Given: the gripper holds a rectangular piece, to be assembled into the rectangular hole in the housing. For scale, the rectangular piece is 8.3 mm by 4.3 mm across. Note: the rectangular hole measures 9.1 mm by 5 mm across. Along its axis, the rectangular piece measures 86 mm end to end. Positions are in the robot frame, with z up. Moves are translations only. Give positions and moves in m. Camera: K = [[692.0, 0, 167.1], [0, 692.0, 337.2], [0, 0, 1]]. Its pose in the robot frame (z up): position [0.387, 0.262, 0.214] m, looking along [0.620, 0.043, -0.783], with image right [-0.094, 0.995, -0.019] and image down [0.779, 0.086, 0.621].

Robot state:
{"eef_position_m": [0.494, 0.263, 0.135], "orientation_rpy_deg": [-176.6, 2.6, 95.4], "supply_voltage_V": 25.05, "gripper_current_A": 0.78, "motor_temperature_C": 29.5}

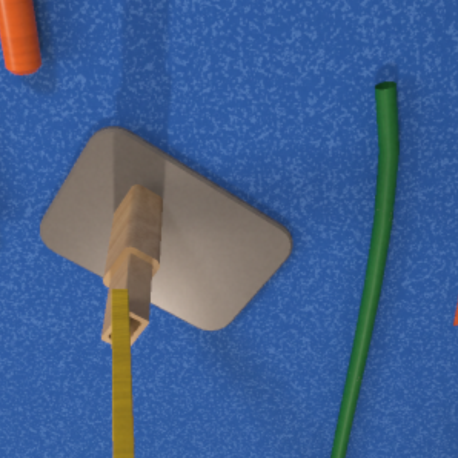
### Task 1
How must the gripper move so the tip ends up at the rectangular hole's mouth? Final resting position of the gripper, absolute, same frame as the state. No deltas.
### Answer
[0.504, 0.265, 0.134]
